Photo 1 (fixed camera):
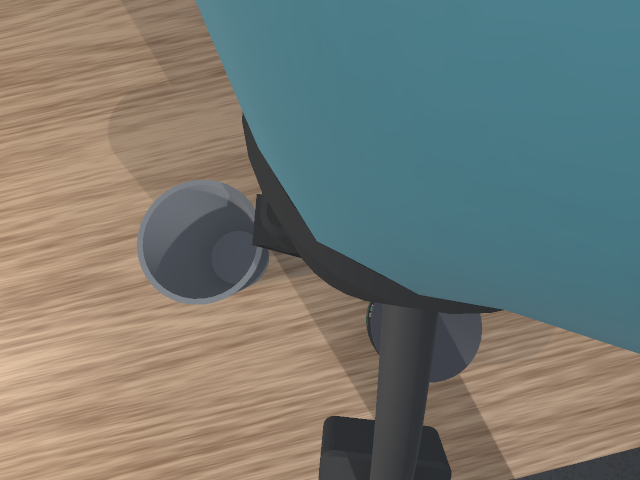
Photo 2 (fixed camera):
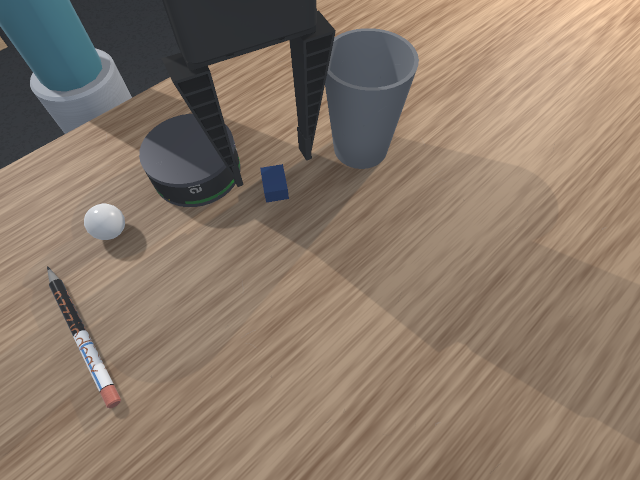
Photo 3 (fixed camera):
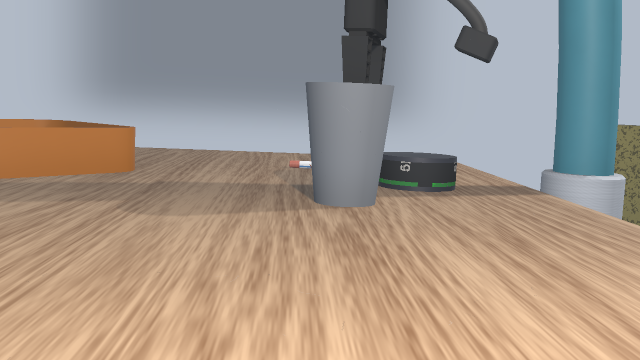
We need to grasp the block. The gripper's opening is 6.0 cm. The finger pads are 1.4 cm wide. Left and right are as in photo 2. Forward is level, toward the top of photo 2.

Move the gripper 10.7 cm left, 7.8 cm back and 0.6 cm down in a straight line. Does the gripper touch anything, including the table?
No
